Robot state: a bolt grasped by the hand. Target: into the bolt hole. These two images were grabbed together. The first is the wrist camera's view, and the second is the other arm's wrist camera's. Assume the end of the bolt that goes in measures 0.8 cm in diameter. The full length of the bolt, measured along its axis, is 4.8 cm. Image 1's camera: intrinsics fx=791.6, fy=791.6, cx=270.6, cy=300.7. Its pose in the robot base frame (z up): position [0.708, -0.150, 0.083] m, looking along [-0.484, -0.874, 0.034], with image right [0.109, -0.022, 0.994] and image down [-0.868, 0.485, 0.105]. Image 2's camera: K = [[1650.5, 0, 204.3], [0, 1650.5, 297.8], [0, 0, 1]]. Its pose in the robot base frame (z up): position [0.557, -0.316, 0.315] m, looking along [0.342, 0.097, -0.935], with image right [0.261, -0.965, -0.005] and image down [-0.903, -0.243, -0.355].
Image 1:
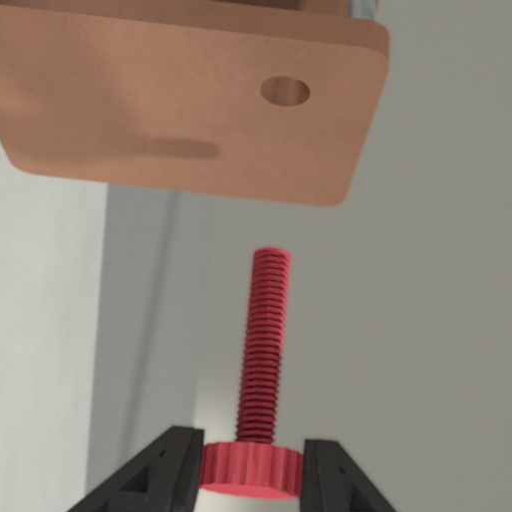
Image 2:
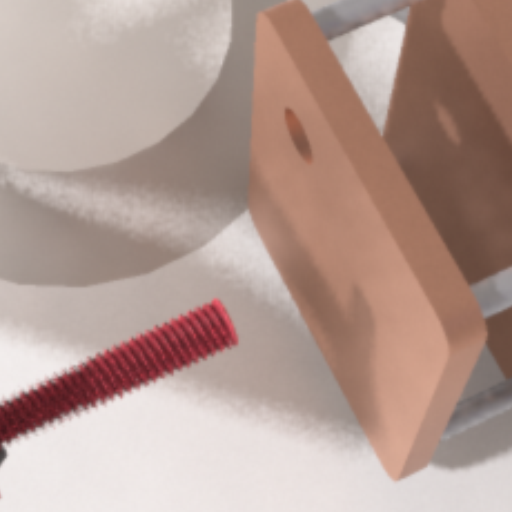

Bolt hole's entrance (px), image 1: [285, 91]
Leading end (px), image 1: [272, 254]
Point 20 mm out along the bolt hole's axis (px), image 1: [276, 185]
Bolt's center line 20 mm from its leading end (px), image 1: [263, 347]
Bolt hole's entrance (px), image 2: [298, 136]
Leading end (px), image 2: [227, 321]
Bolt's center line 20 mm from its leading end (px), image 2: [103, 377]
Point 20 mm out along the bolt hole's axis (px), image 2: [181, 187]
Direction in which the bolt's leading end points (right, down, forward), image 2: [0.90, -0.41, 0.15]
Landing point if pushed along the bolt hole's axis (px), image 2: [368, 257]
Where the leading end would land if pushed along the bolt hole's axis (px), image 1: [281, 155]
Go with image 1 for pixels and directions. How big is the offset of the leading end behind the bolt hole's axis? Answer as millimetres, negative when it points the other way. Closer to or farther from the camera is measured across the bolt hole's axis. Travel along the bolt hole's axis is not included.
23.0
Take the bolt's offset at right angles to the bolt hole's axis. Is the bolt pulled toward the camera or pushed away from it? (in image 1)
pushed
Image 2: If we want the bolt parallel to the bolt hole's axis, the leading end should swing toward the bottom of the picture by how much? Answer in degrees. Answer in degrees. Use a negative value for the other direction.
0
